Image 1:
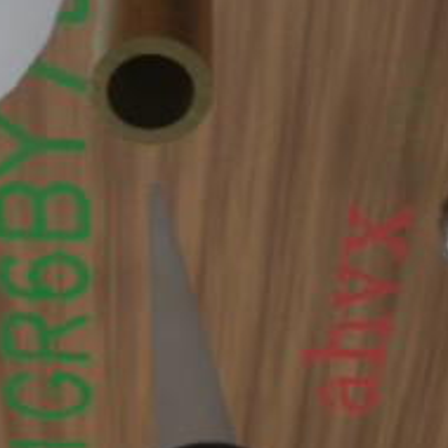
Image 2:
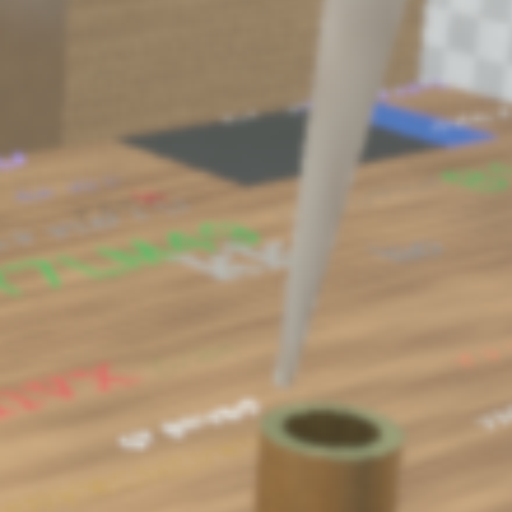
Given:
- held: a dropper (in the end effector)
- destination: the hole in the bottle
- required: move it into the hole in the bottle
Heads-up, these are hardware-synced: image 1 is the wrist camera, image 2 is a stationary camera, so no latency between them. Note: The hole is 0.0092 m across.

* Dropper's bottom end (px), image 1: [154, 188]
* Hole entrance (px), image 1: [150, 92]
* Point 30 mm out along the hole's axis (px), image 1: [140, 276]
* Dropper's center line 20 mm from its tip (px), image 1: [173, 305]
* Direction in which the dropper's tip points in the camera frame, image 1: [-0.04, -0.71, 0.70]
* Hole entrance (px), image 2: [331, 429]
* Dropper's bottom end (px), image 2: [282, 384]
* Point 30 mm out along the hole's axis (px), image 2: [359, 111]
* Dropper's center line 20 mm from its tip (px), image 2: [327, 172]
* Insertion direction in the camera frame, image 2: [-0.02, 0.94, 0.33]
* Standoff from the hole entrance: 6.4 mm
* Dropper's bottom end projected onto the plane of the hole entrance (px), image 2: [277, 450]
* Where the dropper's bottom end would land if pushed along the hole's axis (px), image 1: [156, 153]
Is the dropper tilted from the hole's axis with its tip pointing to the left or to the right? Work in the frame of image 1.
Left
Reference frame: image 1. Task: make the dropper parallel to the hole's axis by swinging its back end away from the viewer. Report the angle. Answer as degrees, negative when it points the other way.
+3
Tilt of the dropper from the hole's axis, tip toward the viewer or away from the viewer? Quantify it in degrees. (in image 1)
3 degrees away
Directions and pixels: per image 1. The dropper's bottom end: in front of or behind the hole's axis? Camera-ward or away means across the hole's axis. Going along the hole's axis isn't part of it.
Behind
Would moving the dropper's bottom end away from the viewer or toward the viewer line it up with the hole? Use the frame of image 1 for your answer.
Toward
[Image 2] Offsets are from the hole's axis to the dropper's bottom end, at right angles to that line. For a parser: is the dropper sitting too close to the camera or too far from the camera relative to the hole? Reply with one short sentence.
It is too close to the camera.
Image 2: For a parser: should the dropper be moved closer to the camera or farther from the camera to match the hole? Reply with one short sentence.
It should be moved farther from the camera.
